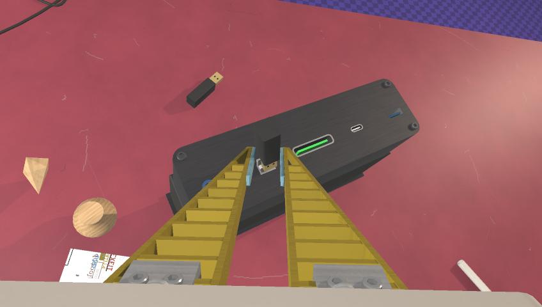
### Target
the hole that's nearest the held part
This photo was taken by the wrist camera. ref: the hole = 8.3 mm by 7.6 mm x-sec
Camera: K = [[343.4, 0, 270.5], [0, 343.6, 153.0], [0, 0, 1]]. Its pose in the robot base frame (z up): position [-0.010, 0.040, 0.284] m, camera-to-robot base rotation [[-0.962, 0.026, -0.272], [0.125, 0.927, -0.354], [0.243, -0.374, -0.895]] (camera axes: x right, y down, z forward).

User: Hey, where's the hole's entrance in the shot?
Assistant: [265, 164]
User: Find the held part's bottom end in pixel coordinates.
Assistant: [268, 164]
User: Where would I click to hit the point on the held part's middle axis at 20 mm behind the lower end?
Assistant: [267, 148]
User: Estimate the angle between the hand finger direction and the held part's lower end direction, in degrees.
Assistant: 45°
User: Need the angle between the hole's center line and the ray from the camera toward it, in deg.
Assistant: 24°
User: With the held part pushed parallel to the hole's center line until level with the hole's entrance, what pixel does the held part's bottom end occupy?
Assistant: [267, 164]
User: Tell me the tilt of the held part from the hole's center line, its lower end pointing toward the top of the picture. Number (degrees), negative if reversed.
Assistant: -4
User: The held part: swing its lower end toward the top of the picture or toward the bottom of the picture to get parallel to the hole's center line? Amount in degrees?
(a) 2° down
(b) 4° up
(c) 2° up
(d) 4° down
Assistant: b
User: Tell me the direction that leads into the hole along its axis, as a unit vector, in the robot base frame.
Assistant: [0.00, 0.00, -1.00]
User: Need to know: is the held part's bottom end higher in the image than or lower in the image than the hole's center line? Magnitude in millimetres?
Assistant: 0.0 mm
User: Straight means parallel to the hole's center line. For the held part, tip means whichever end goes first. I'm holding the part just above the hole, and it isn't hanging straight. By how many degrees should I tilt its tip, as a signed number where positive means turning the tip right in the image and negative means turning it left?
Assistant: -14°
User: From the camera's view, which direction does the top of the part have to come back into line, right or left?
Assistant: Right
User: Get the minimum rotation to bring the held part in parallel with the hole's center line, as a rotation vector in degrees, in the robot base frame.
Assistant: [-6, -14, 0]
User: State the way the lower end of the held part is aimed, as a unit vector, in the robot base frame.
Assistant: [-0.23, 0.11, -0.97]
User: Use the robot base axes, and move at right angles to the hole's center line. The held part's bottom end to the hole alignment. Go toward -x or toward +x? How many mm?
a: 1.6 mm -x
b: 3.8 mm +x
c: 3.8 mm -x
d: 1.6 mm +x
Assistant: d
